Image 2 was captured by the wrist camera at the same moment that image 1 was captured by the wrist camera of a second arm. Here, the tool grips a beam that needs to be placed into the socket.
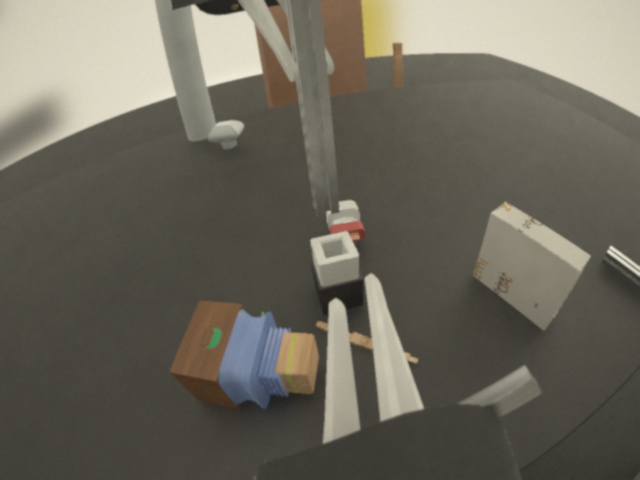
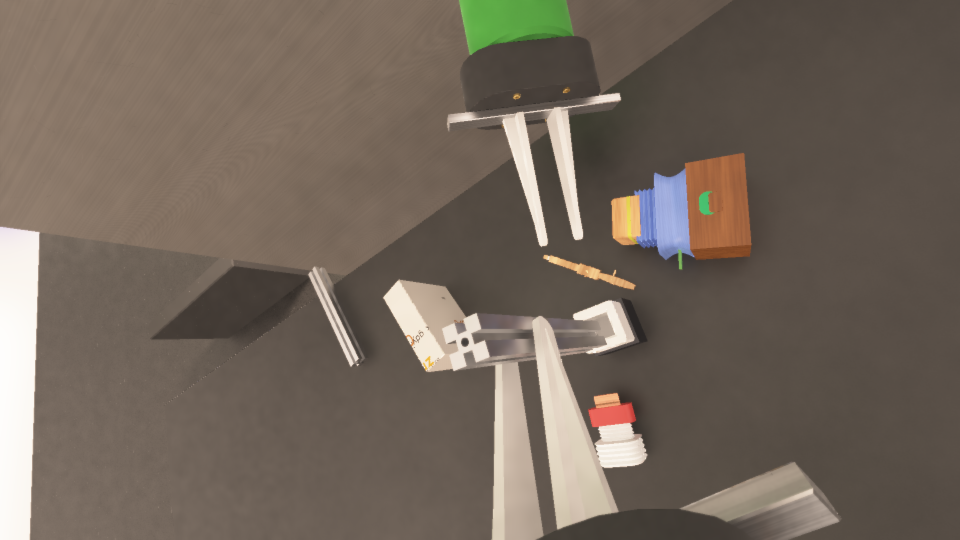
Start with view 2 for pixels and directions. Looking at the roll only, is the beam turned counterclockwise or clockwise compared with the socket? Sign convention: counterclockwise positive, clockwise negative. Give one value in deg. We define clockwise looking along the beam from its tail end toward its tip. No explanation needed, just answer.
1
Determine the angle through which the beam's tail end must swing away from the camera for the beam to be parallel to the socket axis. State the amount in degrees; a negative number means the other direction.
0
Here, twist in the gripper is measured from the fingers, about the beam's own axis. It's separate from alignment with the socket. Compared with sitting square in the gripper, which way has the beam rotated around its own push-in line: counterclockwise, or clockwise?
It has rotated clockwise, by 12 degrees.
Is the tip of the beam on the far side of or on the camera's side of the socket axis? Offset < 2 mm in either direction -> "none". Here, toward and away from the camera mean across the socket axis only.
camera's side
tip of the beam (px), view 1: [326, 208]
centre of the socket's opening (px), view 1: [333, 247]
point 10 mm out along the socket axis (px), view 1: [332, 236]
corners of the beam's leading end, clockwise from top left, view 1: [313, 205], [333, 200], [339, 212], [318, 217]
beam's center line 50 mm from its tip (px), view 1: [318, 141]
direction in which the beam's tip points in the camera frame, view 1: [0.10, 0.75, 0.65]
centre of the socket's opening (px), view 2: [599, 327]
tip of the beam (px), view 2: [591, 337]
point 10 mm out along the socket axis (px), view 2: [594, 327]
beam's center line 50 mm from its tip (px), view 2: [562, 338]
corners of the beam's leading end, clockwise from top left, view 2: [576, 329], [598, 321], [607, 344], [584, 352]
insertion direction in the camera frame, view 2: [0.53, 0.12, 0.84]
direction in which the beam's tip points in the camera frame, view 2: [0.53, 0.12, 0.84]
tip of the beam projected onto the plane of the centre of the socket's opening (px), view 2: [604, 336]
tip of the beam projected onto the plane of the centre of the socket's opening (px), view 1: [329, 241]
